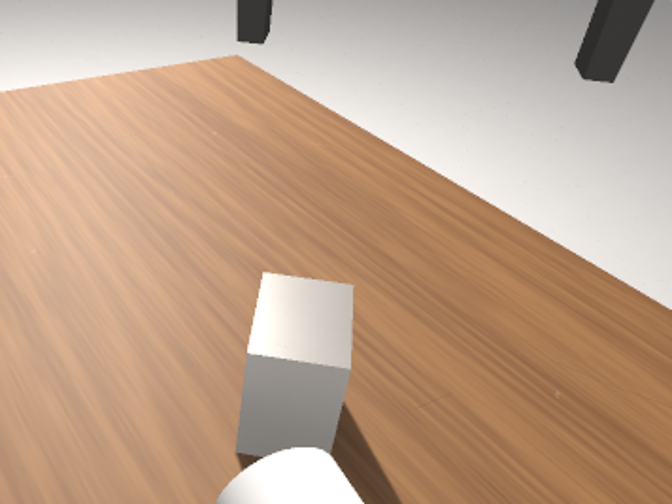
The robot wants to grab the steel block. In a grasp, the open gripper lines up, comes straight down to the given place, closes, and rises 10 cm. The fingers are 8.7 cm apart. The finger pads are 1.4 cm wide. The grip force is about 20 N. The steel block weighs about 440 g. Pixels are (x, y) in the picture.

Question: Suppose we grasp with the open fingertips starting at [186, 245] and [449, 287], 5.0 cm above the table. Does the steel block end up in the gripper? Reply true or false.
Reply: false
